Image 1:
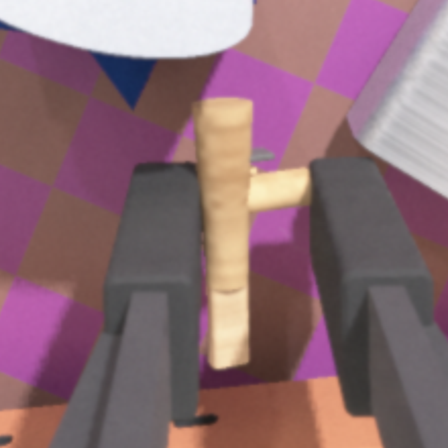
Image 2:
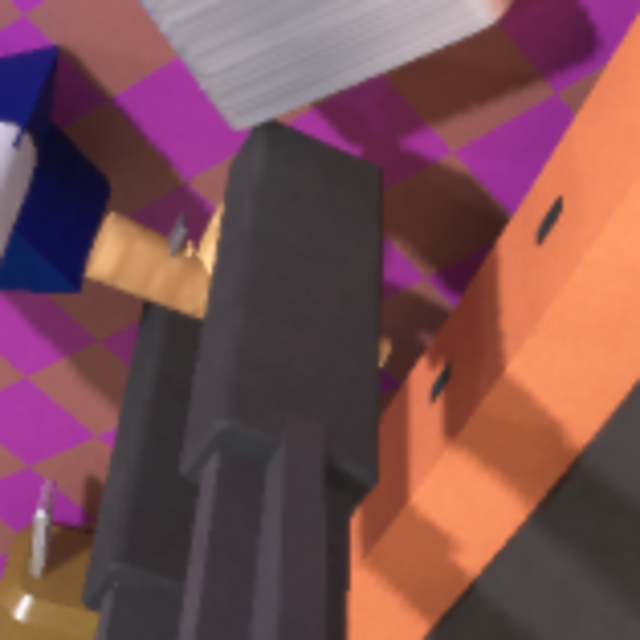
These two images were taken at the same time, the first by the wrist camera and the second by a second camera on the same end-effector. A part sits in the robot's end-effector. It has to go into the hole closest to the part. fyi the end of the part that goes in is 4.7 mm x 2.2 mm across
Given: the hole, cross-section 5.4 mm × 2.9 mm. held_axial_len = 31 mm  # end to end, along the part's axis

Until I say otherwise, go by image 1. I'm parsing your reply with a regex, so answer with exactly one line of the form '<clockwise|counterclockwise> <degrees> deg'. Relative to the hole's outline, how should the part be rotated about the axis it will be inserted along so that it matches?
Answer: clockwise 23 deg
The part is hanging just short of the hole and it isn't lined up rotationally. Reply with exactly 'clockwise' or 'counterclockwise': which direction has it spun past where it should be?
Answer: counterclockwise
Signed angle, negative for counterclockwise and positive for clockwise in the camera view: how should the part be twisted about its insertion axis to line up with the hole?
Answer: 23°
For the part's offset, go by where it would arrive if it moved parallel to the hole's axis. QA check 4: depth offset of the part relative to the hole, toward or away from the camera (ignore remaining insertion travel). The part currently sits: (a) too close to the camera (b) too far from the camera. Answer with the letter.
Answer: a
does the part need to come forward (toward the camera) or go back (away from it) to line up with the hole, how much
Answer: back, 5.4 mm
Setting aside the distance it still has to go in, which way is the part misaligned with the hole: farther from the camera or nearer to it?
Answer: Nearer
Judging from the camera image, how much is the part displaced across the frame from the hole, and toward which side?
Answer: 5.0 mm toward the right
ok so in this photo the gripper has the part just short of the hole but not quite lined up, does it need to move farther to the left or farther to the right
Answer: farther to the left
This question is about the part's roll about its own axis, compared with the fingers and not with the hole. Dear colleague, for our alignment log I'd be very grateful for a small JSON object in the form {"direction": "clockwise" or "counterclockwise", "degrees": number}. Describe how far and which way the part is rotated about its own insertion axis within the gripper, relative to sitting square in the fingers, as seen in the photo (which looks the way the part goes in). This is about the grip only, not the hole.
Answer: {"direction": "counterclockwise", "degrees": 21}
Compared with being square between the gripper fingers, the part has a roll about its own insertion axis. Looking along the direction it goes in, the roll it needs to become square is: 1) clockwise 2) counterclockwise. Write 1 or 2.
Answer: 1
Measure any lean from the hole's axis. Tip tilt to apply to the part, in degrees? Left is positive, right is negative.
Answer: -5°
